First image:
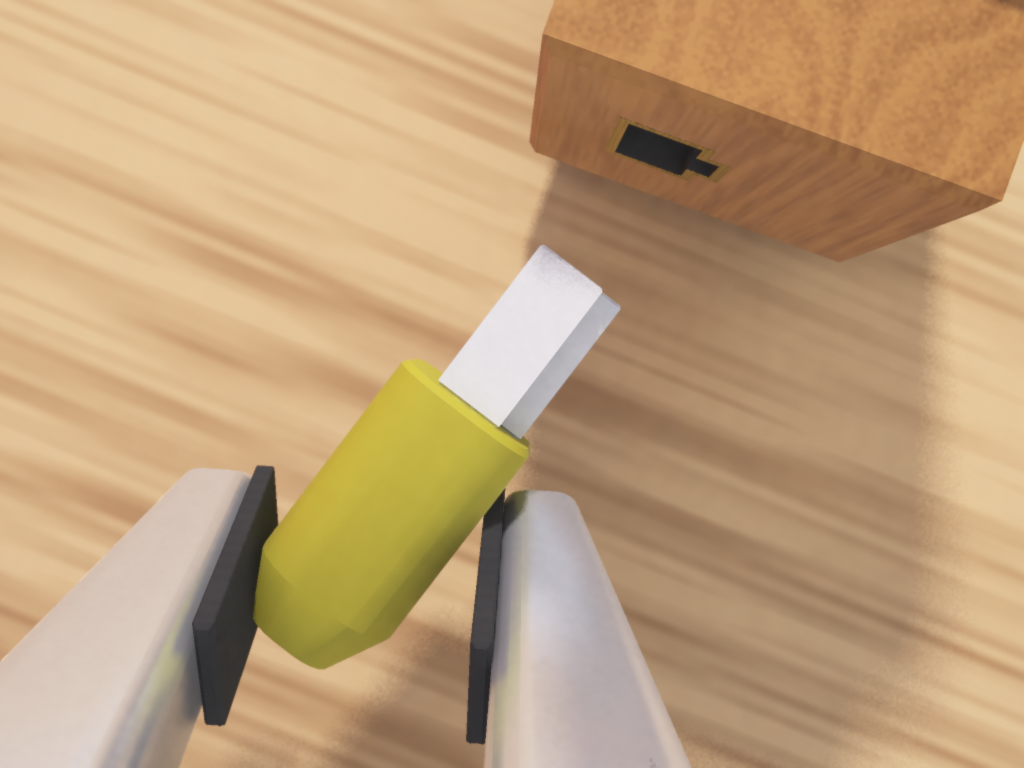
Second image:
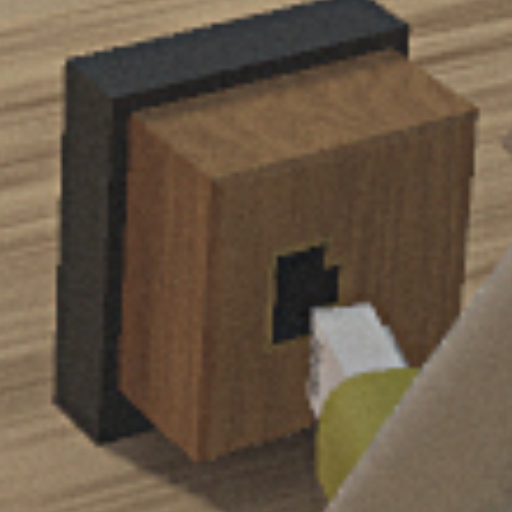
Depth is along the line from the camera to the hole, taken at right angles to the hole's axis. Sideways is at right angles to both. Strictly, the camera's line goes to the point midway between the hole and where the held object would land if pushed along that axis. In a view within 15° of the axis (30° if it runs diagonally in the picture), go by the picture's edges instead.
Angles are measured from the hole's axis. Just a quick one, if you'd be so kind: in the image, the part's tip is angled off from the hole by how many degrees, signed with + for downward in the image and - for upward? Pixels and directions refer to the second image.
-15°
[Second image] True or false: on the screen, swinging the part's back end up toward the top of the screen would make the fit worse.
False
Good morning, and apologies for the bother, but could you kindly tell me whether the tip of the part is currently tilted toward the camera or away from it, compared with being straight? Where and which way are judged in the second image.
Away
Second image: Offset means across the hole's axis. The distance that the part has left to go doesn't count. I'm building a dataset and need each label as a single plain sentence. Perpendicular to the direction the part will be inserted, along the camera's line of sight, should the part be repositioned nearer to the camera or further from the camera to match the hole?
It should be repositioned further from the camera.
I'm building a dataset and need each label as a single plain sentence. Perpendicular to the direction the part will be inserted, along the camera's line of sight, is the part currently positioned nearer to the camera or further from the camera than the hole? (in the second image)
It is positioned nearer to the camera.
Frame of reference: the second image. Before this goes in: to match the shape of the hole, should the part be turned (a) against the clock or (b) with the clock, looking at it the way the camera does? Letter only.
b
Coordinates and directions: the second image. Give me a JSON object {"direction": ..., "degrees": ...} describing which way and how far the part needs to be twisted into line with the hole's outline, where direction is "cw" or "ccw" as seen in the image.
{"direction": "cw", "degrees": 2}
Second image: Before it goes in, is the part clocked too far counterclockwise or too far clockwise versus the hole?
counterclockwise
